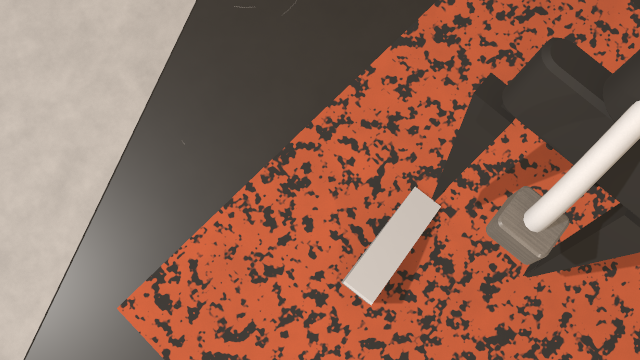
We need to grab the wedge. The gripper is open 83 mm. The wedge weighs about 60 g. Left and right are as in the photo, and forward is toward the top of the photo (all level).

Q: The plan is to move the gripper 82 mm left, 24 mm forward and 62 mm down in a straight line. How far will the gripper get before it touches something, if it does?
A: About 95 mm
